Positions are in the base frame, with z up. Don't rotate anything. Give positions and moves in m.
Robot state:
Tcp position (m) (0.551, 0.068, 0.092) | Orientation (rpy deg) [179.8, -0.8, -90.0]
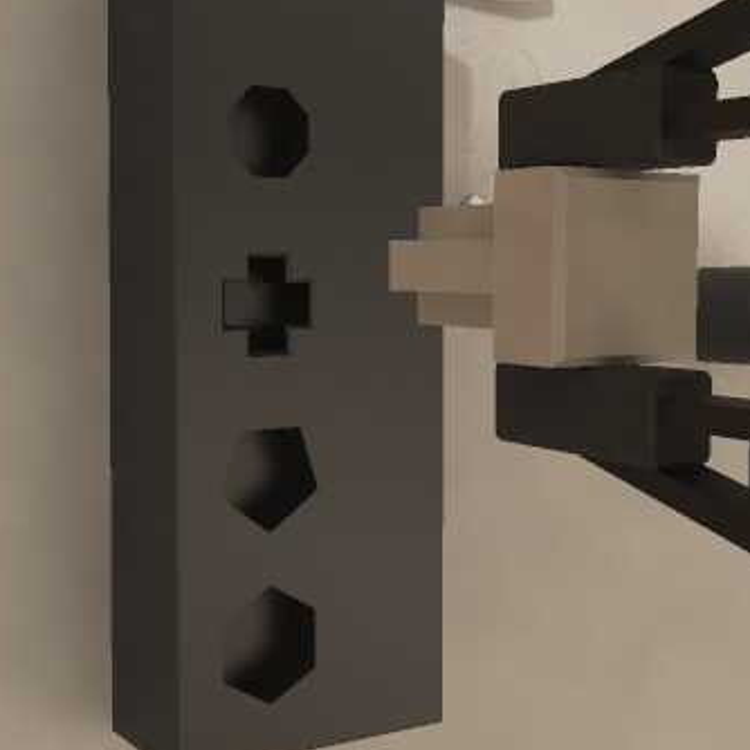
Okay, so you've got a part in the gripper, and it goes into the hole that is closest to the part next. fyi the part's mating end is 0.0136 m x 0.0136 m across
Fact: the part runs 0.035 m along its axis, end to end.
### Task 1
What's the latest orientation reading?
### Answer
[179.8, -0.8, -90.0]
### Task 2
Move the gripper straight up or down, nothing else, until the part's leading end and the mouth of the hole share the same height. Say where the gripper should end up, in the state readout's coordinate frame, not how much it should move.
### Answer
(0.551, 0.068, 0.045)
